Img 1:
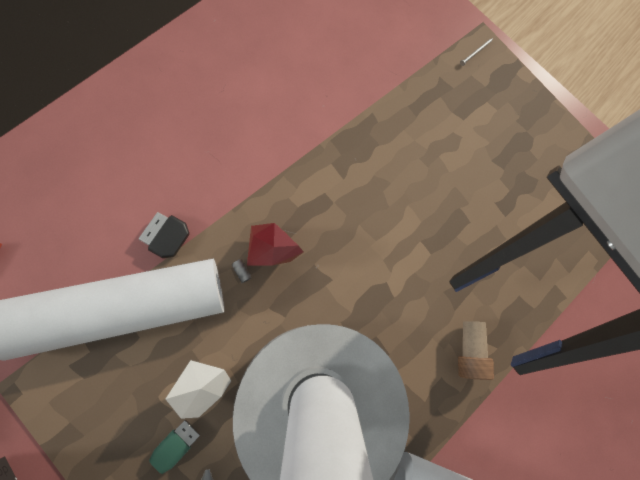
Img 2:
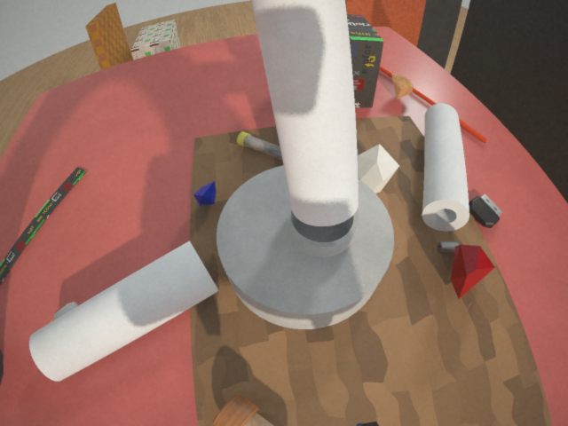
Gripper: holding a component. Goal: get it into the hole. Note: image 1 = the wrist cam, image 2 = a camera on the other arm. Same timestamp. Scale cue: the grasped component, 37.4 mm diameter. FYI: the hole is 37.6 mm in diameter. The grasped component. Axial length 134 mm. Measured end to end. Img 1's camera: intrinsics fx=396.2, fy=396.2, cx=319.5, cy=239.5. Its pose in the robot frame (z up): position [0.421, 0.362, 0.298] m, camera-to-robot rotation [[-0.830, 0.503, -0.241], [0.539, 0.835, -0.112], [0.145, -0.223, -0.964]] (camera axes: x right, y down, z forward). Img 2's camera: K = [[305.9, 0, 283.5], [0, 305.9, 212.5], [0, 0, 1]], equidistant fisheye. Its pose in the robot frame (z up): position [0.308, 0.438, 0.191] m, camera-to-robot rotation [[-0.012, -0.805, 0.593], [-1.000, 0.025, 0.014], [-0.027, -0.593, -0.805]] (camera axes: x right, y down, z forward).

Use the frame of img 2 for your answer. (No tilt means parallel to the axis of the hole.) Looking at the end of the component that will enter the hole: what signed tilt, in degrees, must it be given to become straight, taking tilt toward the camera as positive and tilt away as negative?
-12.1°
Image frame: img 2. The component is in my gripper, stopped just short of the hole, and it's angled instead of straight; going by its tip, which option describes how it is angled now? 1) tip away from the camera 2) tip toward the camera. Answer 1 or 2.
2
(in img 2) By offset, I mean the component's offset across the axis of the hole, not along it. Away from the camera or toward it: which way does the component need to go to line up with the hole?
away
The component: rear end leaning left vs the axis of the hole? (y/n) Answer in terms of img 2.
yes
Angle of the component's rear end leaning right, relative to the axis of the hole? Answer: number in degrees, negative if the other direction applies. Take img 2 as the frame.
-10.1
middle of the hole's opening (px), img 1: (318, 405)
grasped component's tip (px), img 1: (322, 408)
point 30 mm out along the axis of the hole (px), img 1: (326, 415)
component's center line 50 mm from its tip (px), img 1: (325, 456)
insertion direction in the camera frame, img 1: [-0.14, 0.22, 0.96]
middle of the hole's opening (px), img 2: (322, 215)
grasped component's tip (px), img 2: (324, 203)
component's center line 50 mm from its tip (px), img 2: (315, 120)
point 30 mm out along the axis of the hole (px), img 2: (326, 181)
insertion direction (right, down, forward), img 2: [0.03, 0.59, 0.80]
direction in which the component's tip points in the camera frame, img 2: [0.16, 0.76, 0.63]
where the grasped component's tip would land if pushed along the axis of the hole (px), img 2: (323, 216)
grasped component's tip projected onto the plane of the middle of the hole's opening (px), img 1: (319, 404)
